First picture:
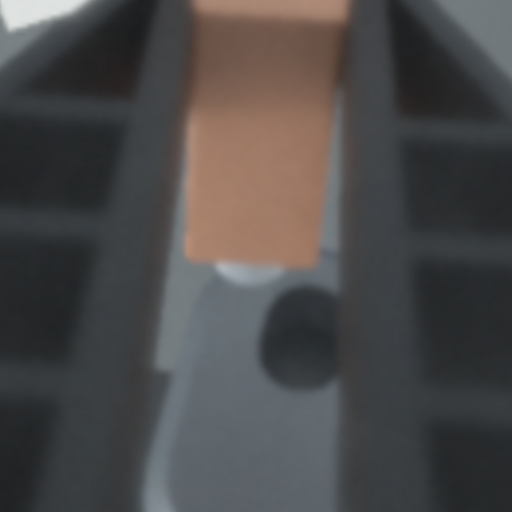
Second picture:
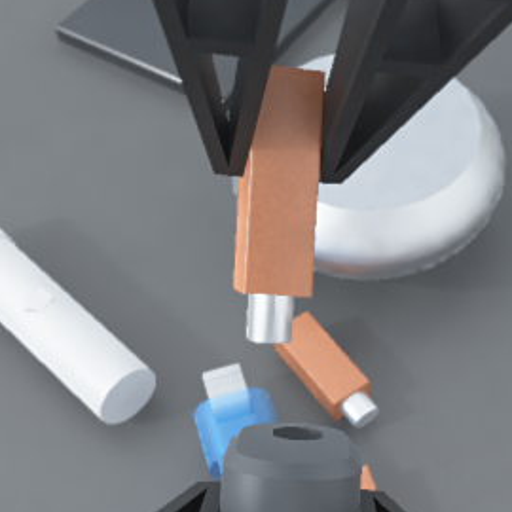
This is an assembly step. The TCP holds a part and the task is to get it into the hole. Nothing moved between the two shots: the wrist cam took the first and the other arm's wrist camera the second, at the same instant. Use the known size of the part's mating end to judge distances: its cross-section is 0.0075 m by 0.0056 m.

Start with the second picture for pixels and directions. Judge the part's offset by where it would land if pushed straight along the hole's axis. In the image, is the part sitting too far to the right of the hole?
No
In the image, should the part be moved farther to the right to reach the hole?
Yes
